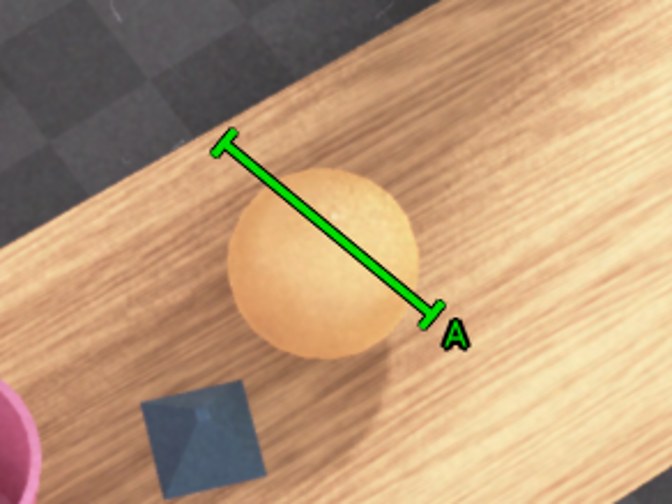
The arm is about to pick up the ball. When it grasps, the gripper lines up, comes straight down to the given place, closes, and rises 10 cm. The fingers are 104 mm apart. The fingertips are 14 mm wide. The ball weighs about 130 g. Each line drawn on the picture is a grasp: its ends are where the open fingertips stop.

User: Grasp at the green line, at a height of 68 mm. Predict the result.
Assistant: It slips out of the fingers as they lift.
